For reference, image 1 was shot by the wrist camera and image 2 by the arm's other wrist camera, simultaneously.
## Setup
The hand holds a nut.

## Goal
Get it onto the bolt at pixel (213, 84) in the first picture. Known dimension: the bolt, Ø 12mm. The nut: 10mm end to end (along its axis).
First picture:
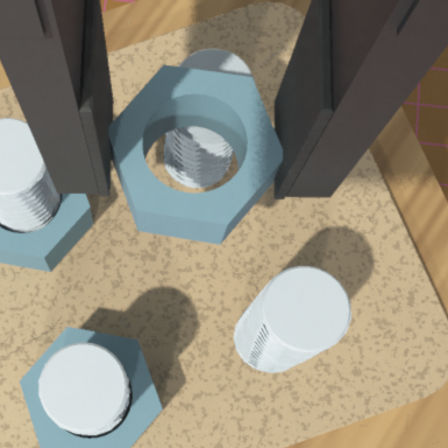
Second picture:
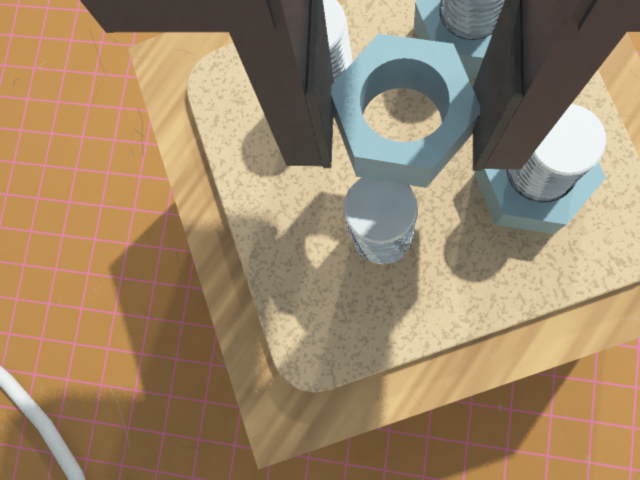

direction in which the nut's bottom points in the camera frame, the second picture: [0.08, 0.19, 0.98]

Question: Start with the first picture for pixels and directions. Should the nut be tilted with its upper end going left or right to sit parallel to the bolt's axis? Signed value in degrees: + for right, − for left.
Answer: 1.4
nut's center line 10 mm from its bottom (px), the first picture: (194, 143)
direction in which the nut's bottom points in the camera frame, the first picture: [0.08, 0.19, 0.98]
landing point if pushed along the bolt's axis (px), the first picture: (190, 172)

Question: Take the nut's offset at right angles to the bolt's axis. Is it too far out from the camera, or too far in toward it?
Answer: Too far in toward the camera, 14 mm.
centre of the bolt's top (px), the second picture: (380, 206)

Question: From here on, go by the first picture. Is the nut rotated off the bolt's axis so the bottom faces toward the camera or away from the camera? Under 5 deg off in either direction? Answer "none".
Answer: none
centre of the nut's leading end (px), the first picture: (190, 170)
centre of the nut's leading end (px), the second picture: (401, 125)
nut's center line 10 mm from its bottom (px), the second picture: (404, 100)
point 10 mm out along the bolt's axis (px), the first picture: (221, 46)
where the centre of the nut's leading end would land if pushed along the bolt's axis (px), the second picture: (401, 126)
